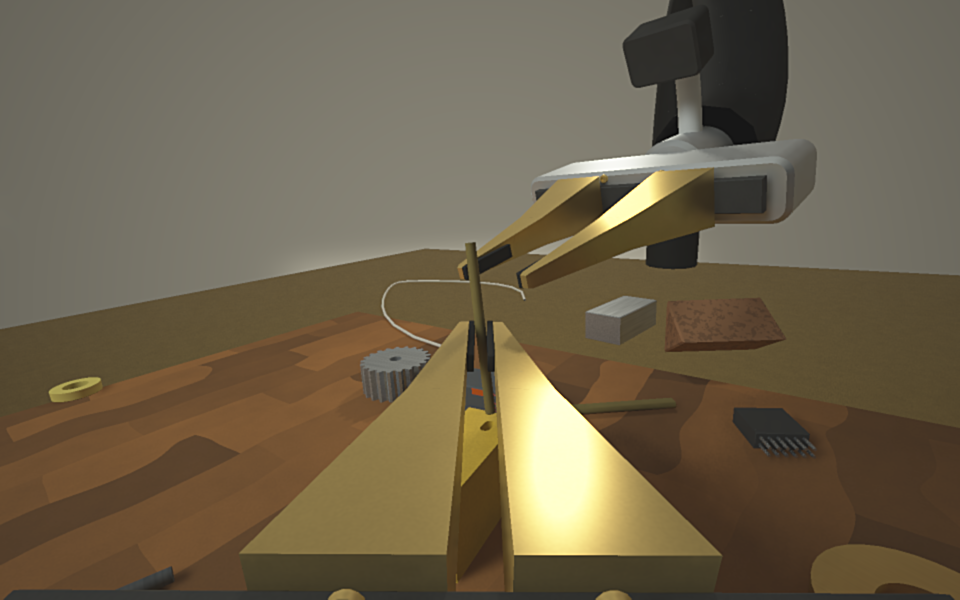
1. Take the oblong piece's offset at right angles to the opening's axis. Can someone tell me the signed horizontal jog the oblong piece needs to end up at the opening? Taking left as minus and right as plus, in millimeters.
-1.5 mm

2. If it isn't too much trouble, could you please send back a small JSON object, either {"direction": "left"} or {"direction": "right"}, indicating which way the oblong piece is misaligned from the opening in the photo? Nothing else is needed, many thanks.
{"direction": "right"}

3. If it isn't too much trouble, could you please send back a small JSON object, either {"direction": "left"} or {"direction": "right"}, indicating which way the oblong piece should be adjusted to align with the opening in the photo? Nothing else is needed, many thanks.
{"direction": "left"}

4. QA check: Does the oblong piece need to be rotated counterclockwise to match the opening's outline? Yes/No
No

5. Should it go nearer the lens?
Yes

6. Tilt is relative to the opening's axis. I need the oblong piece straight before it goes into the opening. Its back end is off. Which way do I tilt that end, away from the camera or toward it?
Toward the camera.

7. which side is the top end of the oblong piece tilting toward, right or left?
left

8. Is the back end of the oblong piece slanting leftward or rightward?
It slants leftward.

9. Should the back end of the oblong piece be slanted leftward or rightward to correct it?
It should be slanted rightward.
